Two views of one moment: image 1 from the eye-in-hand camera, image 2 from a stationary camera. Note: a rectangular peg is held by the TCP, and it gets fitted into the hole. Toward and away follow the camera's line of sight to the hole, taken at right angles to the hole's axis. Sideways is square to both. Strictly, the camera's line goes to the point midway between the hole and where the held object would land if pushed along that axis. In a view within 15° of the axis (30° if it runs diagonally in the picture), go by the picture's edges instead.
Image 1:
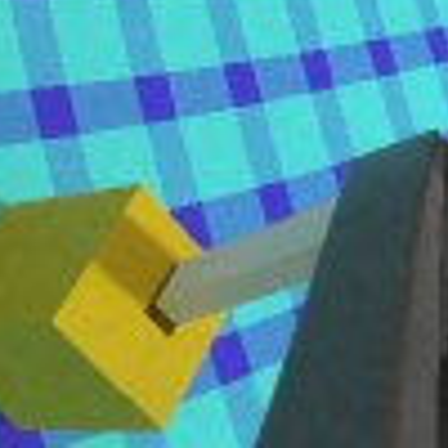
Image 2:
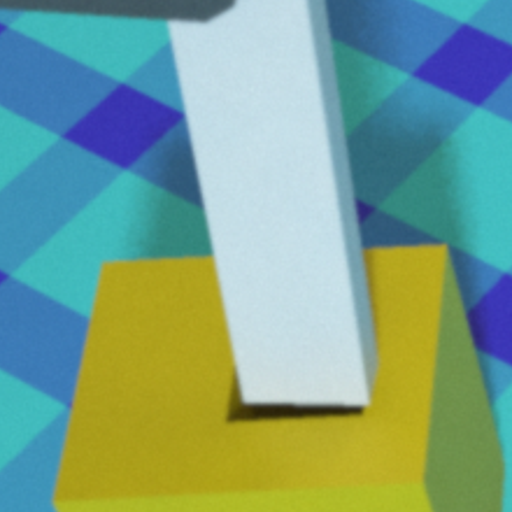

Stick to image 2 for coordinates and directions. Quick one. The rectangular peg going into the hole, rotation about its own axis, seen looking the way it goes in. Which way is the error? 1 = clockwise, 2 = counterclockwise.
1
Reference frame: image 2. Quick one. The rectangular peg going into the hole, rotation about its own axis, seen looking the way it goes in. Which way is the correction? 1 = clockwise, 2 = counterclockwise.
2
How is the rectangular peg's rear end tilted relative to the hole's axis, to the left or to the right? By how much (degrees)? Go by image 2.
7° right
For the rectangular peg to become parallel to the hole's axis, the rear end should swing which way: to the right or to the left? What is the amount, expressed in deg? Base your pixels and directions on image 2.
7° left
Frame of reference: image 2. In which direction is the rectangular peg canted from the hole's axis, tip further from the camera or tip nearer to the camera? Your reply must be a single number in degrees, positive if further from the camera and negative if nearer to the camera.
-7
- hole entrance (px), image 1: (171, 299)
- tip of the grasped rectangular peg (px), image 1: (179, 292)
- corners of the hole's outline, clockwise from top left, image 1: (174, 260), (198, 286), (169, 338), (144, 312)
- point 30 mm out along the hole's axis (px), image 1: (331, 278)
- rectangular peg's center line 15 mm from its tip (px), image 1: (247, 268)
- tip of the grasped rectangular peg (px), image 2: (311, 382)
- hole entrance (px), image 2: (298, 389)
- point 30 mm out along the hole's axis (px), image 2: (208, 139)
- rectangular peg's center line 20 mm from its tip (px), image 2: (278, 192)
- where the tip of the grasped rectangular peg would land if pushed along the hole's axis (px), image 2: (314, 388)
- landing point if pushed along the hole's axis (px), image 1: (175, 293)
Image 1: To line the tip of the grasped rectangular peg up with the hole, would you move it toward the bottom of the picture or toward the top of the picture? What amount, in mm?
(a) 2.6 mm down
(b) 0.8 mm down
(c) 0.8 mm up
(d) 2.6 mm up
b
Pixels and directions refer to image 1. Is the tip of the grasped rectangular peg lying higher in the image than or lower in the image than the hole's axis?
higher
